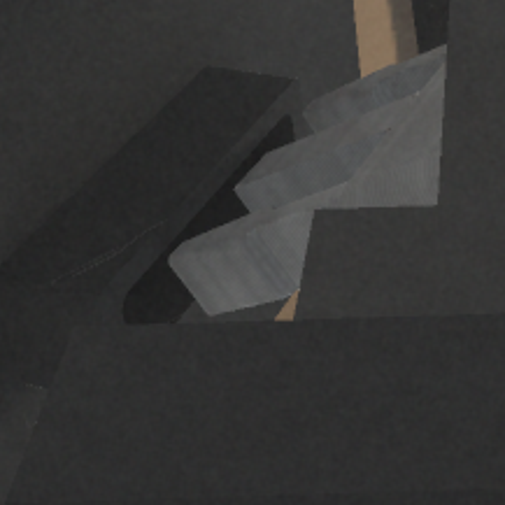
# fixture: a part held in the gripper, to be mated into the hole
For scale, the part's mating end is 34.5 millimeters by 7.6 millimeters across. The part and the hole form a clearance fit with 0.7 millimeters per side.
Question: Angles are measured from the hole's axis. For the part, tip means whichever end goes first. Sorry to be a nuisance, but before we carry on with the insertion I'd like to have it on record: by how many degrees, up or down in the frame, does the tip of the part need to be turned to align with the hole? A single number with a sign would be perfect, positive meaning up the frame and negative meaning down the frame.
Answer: +21.3°

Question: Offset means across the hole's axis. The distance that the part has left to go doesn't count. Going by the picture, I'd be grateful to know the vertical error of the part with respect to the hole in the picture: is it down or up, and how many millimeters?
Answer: Up, 4 mm

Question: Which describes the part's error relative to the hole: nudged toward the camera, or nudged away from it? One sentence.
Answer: It's nudged away from the camera.

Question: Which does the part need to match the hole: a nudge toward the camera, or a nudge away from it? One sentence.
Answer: It needs a nudge toward the camera.

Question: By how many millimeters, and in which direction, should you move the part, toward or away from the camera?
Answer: 2 mm toward the camera

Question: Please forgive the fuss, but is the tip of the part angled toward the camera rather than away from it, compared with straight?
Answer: No

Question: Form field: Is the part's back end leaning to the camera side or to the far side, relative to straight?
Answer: The back end leans 23.8° to the camera side.

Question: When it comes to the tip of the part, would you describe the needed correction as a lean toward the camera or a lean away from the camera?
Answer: Toward
